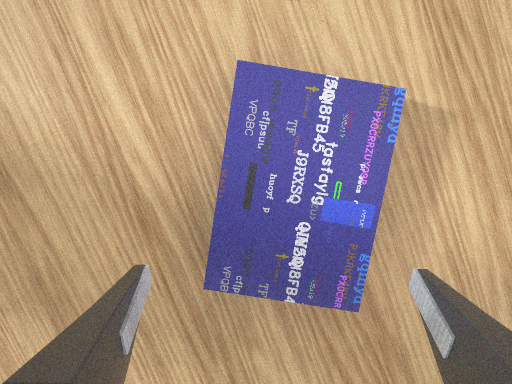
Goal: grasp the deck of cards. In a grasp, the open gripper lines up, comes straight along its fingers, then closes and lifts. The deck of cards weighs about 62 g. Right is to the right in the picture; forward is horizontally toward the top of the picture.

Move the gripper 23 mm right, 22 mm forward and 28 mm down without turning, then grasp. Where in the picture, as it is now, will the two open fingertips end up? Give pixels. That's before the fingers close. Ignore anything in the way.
(229, 190) and (444, 194)

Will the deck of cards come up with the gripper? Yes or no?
No

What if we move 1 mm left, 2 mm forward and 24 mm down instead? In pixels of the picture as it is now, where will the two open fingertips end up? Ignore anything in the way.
(164, 245) and (382, 249)

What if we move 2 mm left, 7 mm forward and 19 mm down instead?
(157, 237) and (384, 240)
